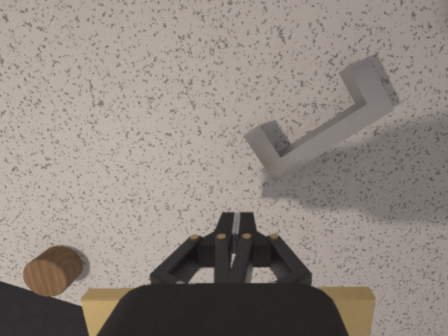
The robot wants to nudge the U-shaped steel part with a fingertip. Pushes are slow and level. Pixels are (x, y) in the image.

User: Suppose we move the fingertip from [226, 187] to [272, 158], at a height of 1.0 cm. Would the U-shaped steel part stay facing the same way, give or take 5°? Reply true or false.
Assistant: true
